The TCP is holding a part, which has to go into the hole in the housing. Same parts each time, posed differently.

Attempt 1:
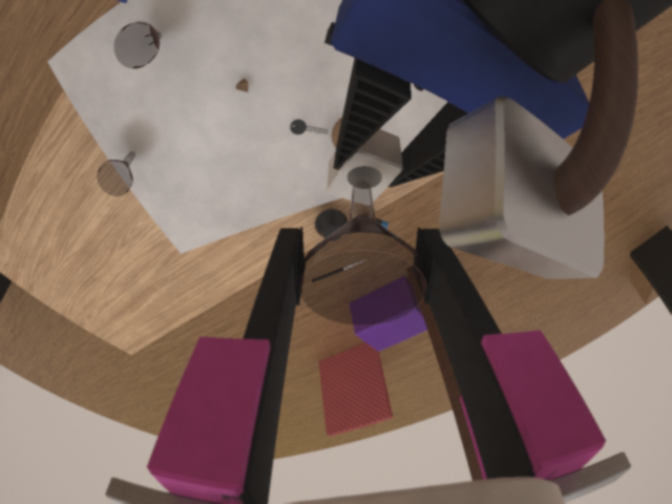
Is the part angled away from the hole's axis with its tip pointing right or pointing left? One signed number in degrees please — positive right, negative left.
-1

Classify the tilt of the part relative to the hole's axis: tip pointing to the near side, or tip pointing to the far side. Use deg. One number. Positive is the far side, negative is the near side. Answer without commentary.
15

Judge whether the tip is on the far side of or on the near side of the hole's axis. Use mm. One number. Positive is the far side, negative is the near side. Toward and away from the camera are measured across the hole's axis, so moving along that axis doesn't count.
-1.1

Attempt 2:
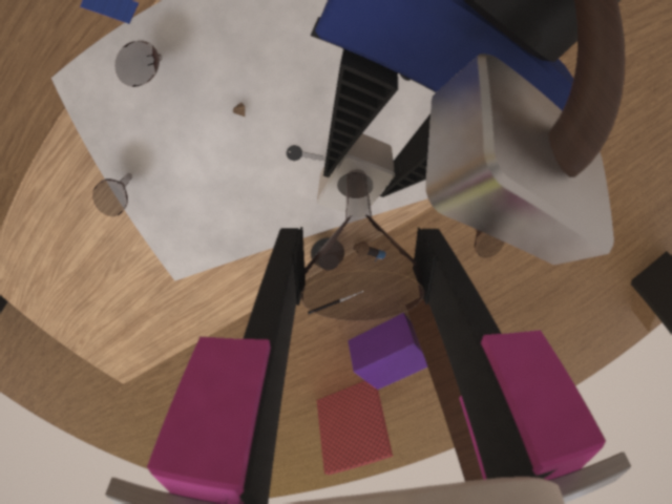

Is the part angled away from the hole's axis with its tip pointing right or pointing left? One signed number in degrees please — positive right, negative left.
-3

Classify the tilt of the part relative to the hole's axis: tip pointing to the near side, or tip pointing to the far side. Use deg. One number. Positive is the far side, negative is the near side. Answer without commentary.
-3

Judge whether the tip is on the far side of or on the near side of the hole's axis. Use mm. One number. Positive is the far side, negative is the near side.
-8.4

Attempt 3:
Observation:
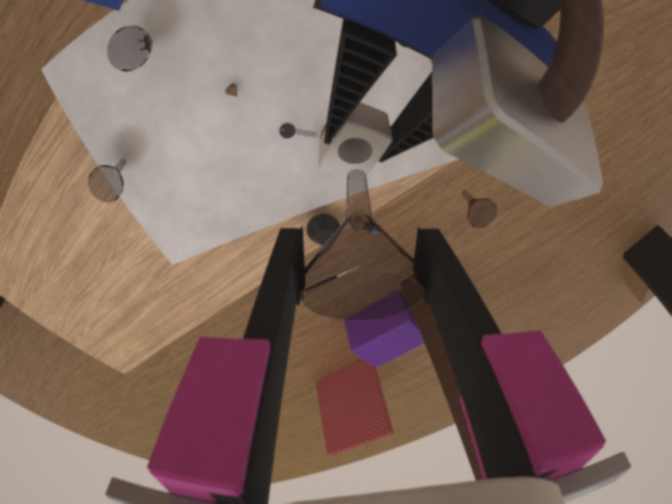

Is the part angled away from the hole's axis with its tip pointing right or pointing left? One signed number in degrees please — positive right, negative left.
0

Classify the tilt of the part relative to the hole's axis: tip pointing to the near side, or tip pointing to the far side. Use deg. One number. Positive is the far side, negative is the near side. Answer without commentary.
0

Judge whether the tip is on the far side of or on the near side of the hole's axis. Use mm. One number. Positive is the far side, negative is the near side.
0.0

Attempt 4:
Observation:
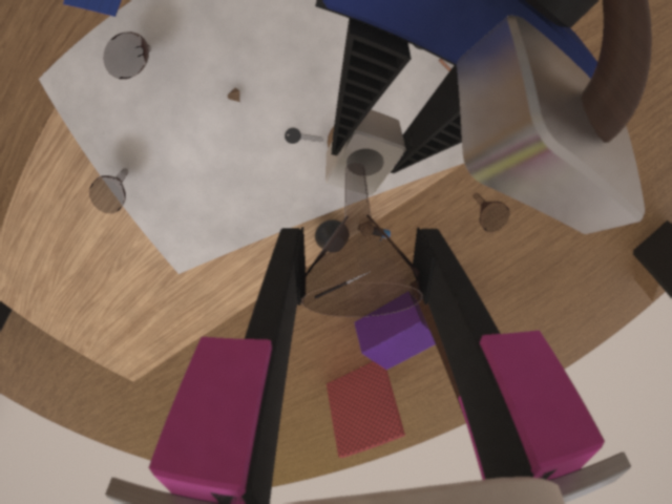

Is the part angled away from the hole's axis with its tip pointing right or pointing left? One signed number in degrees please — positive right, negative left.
0

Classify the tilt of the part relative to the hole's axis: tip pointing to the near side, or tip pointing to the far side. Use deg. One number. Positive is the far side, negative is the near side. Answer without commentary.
-7

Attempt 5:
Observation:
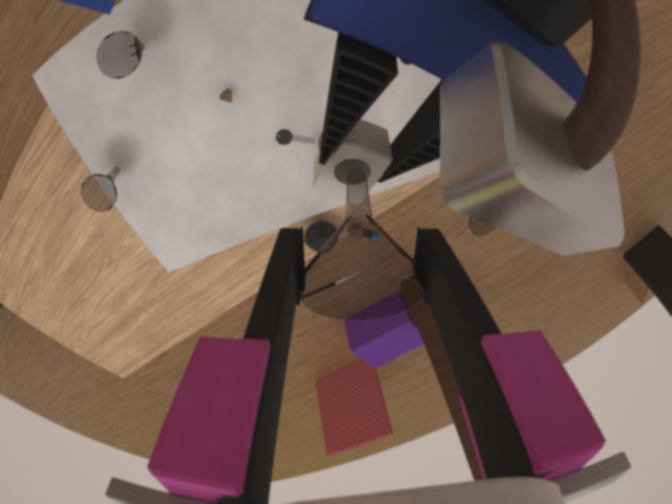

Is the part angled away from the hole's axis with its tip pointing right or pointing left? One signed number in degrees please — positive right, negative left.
0

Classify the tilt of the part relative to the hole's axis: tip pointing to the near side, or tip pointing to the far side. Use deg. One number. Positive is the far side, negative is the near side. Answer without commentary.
0

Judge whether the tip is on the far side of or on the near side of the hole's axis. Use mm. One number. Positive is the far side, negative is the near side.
0.7

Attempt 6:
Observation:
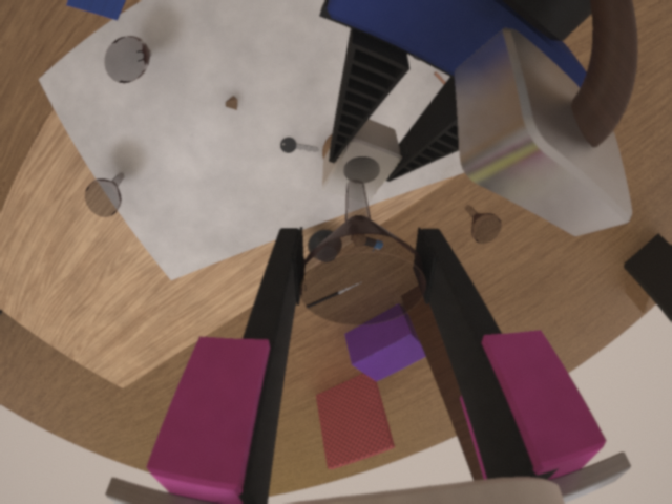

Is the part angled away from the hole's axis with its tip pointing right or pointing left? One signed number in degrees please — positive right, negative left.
-1

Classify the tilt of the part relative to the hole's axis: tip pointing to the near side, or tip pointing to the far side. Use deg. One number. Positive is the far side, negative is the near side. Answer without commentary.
8

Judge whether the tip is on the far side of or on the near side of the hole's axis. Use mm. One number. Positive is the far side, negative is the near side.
8.1

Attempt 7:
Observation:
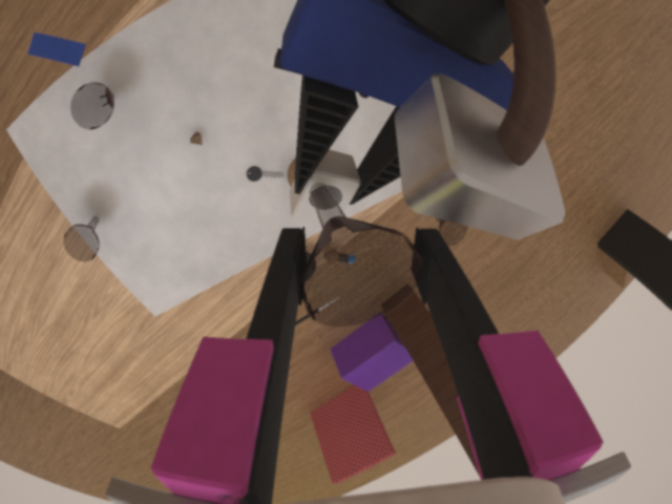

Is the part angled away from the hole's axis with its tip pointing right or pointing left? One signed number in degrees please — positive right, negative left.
-11

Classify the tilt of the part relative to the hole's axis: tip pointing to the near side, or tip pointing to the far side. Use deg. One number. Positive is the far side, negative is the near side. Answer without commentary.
5

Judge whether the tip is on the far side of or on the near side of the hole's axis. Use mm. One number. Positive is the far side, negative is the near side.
-15.2

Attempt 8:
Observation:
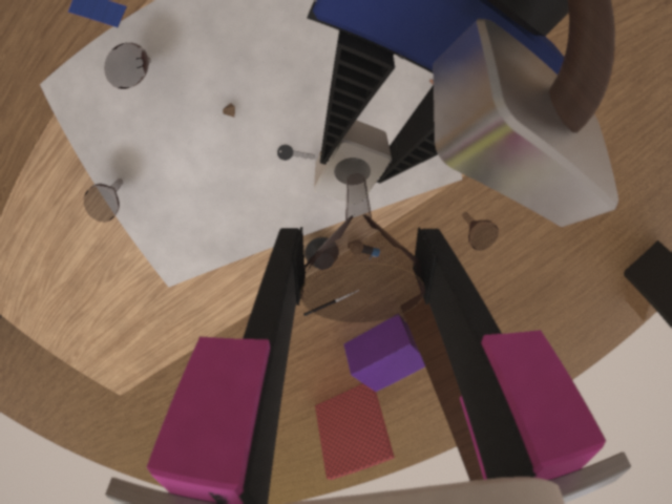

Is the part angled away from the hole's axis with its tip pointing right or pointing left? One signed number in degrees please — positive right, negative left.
0

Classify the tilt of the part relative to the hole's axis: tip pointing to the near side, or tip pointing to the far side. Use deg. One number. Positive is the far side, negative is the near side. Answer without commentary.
0

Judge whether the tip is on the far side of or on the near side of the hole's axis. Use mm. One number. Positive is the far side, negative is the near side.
1.6
